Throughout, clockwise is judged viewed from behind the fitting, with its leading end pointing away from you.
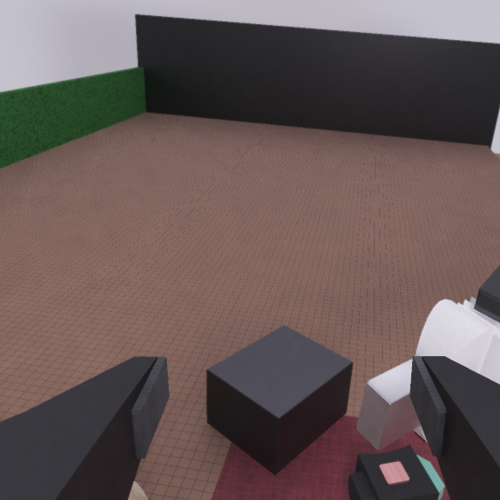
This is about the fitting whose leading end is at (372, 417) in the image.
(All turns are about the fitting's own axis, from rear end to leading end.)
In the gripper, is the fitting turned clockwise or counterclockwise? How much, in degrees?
Counterclockwise, 5.2°
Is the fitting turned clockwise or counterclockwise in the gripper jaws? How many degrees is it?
Counterclockwise, 5.2°
